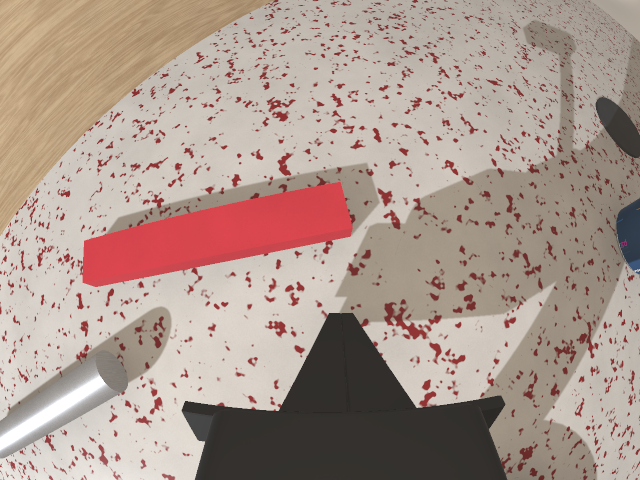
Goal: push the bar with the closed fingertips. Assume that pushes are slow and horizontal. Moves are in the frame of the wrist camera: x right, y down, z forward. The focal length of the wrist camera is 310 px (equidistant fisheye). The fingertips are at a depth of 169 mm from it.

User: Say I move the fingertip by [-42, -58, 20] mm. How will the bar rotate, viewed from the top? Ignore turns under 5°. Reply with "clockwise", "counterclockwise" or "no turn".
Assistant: counterclockwise

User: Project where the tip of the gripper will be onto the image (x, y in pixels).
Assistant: [270, 218]

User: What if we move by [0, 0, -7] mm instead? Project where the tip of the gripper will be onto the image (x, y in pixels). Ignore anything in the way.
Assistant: [342, 324]

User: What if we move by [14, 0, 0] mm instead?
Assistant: [365, 320]
